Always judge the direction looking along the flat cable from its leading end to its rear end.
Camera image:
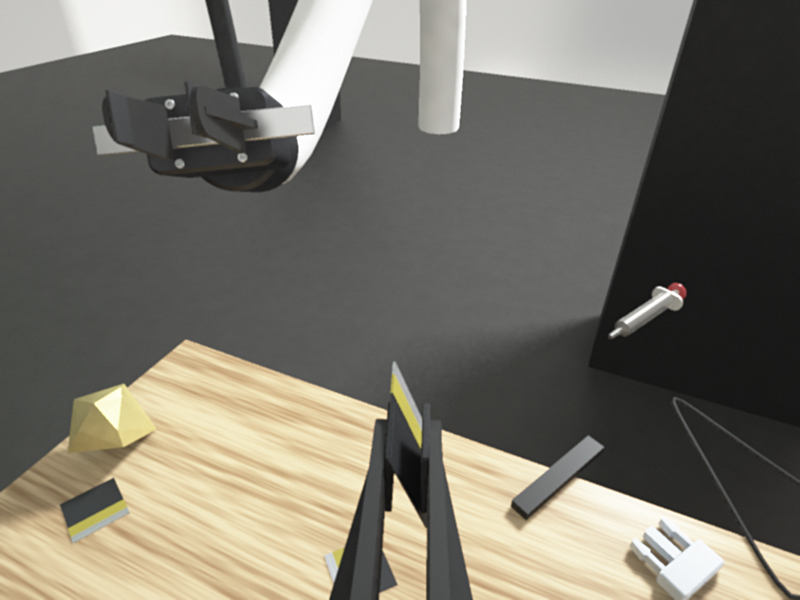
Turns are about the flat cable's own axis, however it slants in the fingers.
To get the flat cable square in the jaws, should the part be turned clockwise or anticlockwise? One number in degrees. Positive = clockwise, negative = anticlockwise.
-18
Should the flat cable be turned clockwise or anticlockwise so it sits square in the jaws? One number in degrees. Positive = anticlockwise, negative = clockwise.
18
